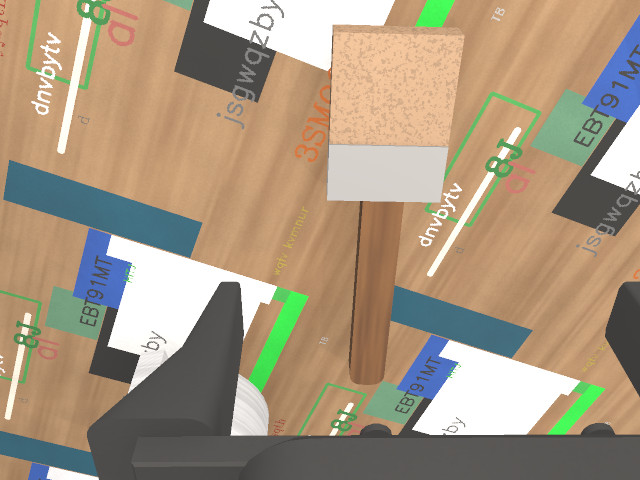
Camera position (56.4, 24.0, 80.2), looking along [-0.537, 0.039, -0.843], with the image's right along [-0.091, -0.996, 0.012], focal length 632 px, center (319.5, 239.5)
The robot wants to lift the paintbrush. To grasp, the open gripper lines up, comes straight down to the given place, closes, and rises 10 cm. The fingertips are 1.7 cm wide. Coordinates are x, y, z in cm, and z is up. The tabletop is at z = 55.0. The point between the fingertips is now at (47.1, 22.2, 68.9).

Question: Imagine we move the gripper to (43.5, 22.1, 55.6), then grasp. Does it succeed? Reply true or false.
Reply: true

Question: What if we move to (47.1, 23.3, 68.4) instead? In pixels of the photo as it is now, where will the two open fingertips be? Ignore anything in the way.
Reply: (198, 299) and (555, 299)

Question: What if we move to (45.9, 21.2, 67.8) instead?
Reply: (293, 314) and (628, 314)

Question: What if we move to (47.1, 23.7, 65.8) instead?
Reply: (197, 241) and (510, 242)

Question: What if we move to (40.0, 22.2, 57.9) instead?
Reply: (290, 277) and (485, 277)

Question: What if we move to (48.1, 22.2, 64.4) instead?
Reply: (251, 180) and (552, 181)

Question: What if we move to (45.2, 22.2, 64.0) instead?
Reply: (266, 257) and (539, 257)
